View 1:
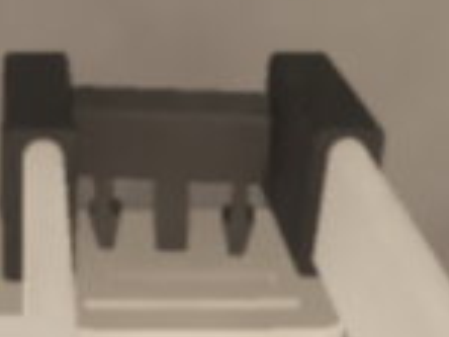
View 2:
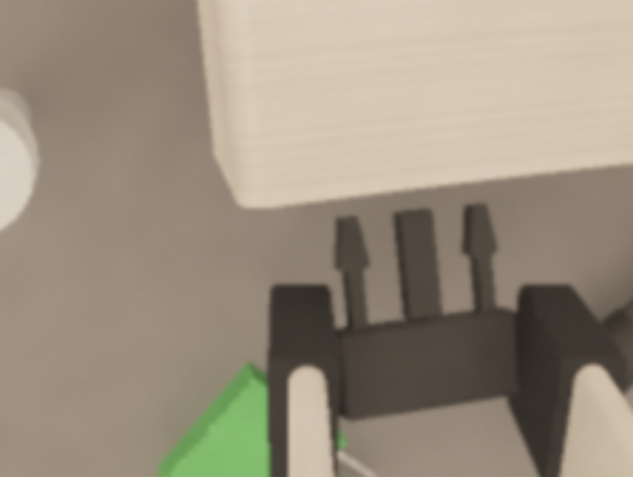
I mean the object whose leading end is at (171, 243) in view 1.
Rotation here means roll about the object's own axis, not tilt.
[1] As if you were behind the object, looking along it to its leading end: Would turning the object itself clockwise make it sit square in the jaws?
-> no
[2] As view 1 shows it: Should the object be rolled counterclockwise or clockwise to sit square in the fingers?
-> counterclockwise
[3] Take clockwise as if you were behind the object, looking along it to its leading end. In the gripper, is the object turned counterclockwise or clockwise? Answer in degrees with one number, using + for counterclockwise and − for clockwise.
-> -11
